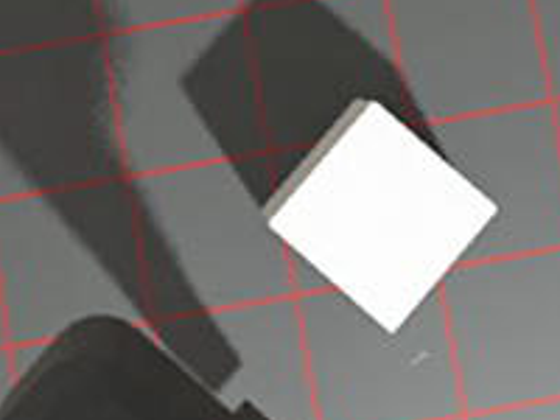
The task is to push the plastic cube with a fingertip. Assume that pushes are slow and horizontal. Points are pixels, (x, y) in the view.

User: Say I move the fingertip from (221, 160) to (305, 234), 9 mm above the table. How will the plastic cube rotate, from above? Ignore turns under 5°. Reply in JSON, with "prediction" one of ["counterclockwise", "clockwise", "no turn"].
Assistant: {"prediction": "counterclockwise"}
